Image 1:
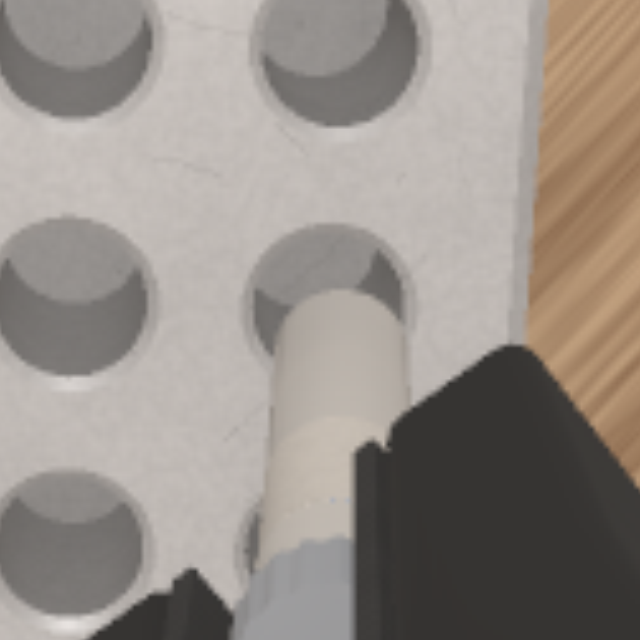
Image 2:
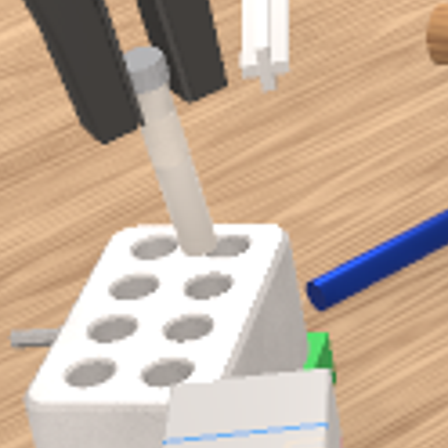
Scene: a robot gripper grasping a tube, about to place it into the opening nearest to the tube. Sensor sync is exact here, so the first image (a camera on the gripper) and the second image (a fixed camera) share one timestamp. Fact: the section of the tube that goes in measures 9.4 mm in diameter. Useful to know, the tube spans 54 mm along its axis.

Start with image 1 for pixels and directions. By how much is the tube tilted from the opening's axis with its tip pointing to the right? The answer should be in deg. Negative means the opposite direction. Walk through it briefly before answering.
Tip at (341, 349)
30 mm back along its center line: (340, 510)
If it were straight, that would be at (382, 478)
The difference has a component of 41.9 px to the left
At about 16.47 px/mm, that's 41.9 / 16.47 = 2.5 mm
Its tail end leans asin(2.5 / 30) = 5° that way, so its tip points to the right
So: +5
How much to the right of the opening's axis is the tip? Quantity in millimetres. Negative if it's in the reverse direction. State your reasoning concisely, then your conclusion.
Tip at (341, 349), opening at (329, 311)
Gap along the axis ≈ 11.0 mm
Pushed straight in, it lands at (329, 310)
Its miss has a component of 0.4 px to the left
Scale that way ≈ 13.35 px/mm
Offset = 0.4 / 13.35 = 0.0 mm
So: 0.0
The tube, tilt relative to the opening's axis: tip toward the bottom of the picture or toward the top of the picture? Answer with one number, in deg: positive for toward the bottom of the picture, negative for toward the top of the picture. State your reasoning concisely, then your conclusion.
Tip at (341, 349)
30 mm back along its center line: (340, 510)
If it were straight, that would be at (382, 478)
The difference has a component of 32.0 px toward the bottom of the picture
At about 15.74 px/mm, that's 32.0 / 15.74 = 2.0 mm
Its tail end leans asin(2.0 / 30) = 4° that way, so its tip points toward the top of the picture
So: -4
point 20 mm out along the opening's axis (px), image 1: (352, 384)
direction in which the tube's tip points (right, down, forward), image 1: [0.00, -0.43, 0.90]
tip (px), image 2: (200, 247)
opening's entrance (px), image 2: (207, 285)
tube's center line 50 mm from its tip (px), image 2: (143, 73)
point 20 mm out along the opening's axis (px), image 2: (193, 215)
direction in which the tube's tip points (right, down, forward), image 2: [0.22, 0.79, 0.58]
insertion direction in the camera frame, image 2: [0.13, 0.83, 0.54]
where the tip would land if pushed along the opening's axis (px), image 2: (207, 285)
